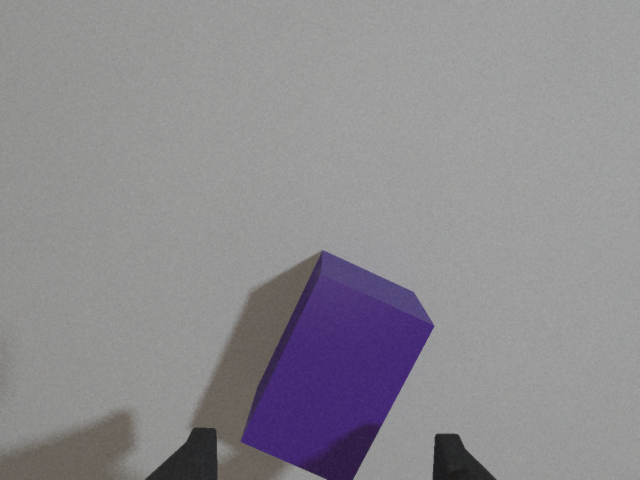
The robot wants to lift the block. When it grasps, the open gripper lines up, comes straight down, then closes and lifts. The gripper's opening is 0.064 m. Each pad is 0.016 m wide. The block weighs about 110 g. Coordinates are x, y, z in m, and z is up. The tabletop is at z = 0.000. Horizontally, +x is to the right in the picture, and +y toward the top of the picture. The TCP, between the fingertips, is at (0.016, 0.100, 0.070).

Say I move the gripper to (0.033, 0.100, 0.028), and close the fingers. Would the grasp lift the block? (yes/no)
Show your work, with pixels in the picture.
Open fingertips: (287, 389) and (456, 393)
Their height above the table: 0.028 m
Way in: a finger hits the block at (264, 390).
Answer: no

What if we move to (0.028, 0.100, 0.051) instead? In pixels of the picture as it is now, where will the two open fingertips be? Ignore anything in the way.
(265, 423) and (458, 428)

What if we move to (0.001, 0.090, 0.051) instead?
(189, 449) and (378, 454)
